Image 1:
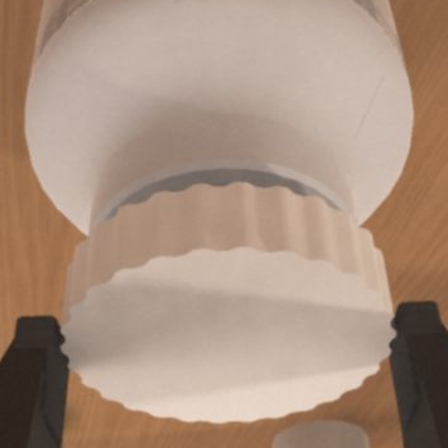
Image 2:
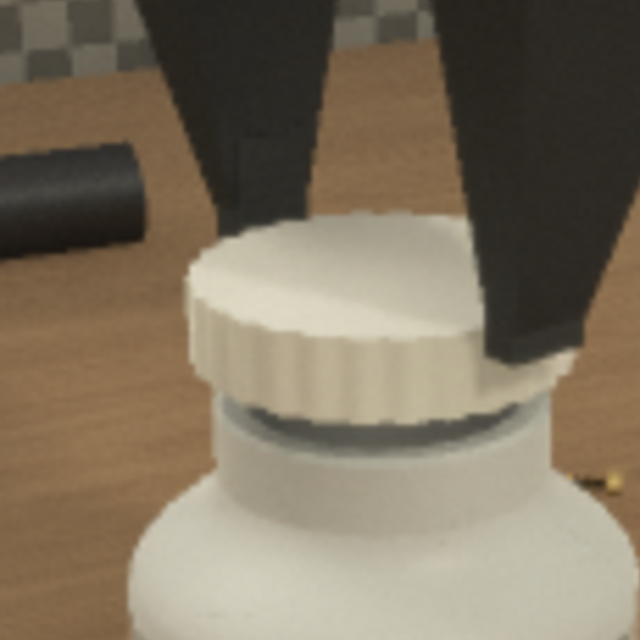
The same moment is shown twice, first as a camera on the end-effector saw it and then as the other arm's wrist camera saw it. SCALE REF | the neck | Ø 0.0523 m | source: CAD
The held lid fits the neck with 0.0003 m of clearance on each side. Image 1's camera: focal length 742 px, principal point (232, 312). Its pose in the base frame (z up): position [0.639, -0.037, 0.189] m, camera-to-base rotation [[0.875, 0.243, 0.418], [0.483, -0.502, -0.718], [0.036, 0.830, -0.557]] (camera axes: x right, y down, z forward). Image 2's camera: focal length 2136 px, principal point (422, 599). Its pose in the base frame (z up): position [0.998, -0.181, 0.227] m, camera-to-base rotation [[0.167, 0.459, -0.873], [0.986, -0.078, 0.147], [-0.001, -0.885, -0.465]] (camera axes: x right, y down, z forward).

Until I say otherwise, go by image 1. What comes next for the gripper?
It's lined up and straight, so slide it straight on.
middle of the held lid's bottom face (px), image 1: (226, 292)
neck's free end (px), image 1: (224, 262)
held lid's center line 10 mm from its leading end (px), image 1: (228, 337)
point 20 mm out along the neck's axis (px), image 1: (228, 351)
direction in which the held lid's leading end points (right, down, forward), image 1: [-0.04, -0.83, 0.56]
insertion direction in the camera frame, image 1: [-0.04, -0.83, 0.56]
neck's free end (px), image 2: (382, 393)
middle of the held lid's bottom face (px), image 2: (382, 350)
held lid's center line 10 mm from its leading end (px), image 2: (382, 288)
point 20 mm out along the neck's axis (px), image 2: (381, 270)
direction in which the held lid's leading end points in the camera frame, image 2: [0.00, 0.89, 0.47]
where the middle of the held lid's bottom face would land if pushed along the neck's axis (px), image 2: (383, 393)
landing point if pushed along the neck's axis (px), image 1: (225, 261)
